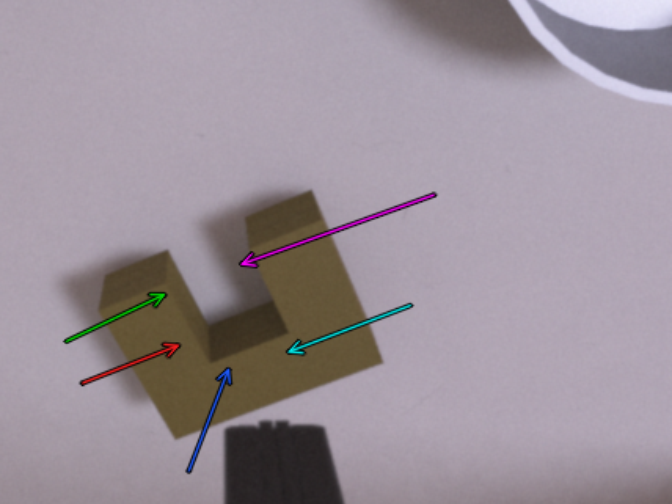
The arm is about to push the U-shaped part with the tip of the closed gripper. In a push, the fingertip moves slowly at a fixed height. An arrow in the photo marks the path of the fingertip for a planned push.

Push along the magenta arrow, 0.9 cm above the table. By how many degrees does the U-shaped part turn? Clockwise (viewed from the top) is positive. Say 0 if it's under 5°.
-24
